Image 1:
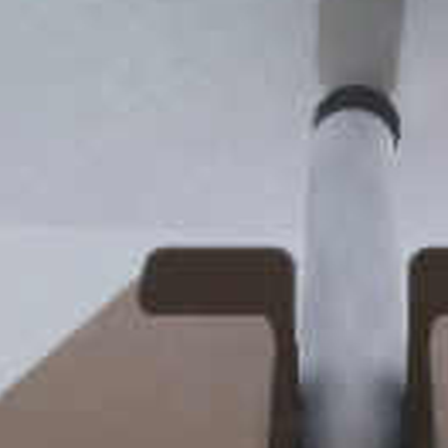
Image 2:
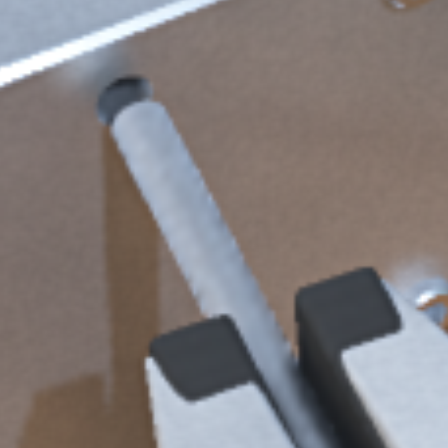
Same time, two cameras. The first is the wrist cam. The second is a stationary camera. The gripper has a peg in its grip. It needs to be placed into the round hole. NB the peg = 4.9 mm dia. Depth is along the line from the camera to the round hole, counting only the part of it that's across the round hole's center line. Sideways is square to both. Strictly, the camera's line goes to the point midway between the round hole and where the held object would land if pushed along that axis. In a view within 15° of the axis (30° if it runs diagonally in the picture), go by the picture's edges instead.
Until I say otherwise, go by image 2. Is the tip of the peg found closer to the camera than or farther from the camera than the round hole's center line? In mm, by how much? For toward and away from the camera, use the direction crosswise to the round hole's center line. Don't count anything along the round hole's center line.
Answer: 0 mm
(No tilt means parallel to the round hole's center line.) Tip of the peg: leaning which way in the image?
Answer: Right
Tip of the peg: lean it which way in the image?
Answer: Left
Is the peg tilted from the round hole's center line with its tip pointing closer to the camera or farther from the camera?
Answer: farther
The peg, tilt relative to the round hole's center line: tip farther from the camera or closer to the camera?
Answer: farther
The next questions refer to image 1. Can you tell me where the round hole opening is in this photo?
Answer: (356, 127)
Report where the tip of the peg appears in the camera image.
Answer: (352, 149)
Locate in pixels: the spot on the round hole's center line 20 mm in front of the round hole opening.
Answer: (316, 260)
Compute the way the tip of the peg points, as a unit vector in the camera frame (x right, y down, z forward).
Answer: [0.00, -0.46, 0.89]
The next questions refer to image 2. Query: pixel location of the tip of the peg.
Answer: (139, 123)
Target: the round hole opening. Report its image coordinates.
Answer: (124, 100)
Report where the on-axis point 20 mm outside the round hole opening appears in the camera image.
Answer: (229, 252)
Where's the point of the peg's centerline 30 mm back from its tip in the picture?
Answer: (269, 373)
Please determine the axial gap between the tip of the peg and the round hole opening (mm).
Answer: 3 mm
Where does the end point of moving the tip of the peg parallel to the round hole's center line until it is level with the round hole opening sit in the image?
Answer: (123, 99)
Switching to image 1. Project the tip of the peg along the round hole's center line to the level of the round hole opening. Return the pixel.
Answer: (357, 130)
